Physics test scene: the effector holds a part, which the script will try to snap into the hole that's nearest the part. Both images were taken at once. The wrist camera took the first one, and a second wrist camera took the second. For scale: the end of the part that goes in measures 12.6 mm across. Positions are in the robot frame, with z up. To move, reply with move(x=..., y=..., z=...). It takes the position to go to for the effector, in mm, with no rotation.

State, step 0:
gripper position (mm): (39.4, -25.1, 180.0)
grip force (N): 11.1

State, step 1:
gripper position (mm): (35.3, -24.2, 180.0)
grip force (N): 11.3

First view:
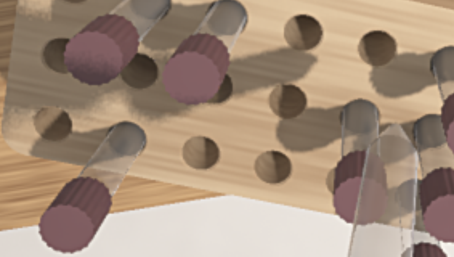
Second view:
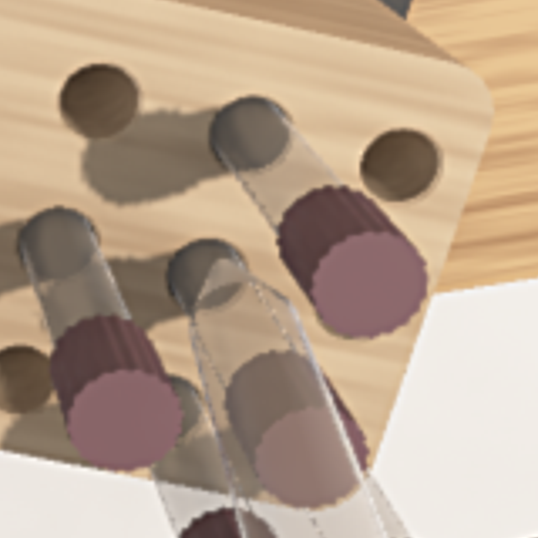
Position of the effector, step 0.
(39.4, -25.1, 180.0)

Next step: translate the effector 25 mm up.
move(x=35.3, y=-24.2, z=205.0)
